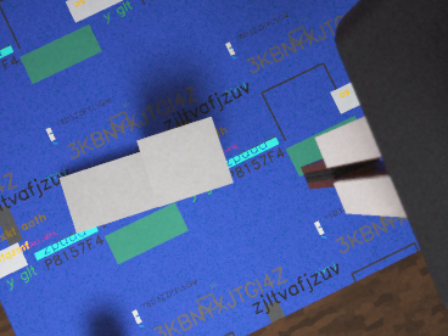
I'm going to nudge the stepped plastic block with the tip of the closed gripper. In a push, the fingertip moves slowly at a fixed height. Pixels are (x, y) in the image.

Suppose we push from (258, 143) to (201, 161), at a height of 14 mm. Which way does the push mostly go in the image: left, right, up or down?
left

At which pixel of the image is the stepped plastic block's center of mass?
(170, 170)

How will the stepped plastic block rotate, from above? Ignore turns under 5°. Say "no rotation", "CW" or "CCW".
no rotation
